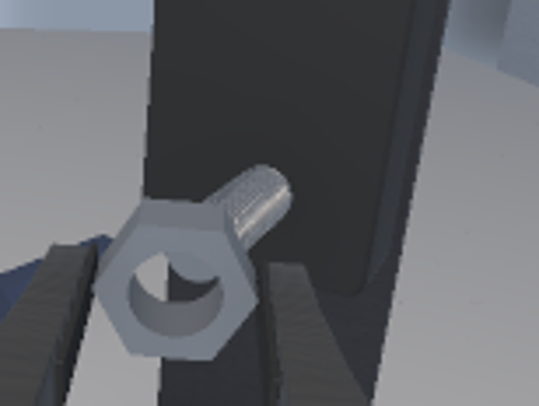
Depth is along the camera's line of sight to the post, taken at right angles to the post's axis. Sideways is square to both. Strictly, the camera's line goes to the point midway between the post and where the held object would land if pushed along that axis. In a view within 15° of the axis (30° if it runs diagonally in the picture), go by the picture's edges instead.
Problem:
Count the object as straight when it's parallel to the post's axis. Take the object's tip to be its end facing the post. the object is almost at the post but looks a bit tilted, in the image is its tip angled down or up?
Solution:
its tip is angled up.
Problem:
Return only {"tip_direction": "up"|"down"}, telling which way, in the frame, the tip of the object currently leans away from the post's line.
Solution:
{"tip_direction": "up"}
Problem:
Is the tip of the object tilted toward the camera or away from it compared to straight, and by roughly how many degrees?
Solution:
Away from the camera, 16°
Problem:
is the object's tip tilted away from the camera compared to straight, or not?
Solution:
yes
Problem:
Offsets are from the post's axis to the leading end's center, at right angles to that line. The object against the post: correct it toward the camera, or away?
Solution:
away
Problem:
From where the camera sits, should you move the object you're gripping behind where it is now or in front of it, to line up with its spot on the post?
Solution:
Behind
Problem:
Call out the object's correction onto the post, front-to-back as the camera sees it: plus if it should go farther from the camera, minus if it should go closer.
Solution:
+9.8 mm
